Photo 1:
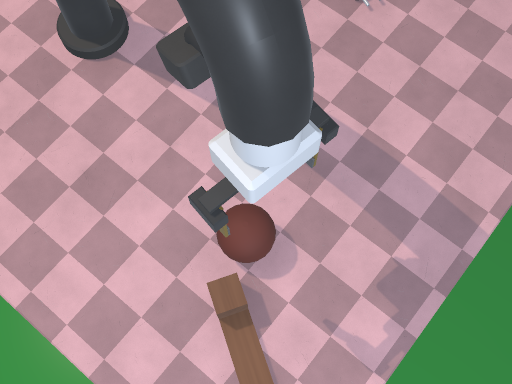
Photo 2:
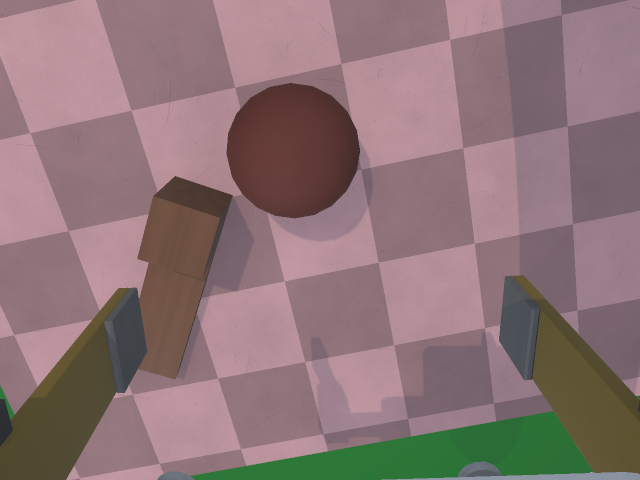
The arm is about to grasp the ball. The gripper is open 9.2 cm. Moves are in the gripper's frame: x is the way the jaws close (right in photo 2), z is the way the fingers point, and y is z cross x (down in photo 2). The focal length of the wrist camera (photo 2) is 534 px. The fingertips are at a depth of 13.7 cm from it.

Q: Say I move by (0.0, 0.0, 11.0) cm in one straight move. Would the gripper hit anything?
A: No

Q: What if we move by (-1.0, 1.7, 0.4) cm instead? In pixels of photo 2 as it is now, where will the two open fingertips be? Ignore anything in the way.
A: (120, 369) and (456, 358)

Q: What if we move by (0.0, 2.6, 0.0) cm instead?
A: (156, 404) and (492, 393)

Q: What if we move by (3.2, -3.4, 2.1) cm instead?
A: (267, 169) and (603, 158)

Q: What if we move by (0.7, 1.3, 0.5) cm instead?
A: (179, 351) and (515, 340)

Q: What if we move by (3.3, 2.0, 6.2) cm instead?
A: (285, 286) and (528, 278)

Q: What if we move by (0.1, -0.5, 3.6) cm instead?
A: (177, 251) and (467, 242)
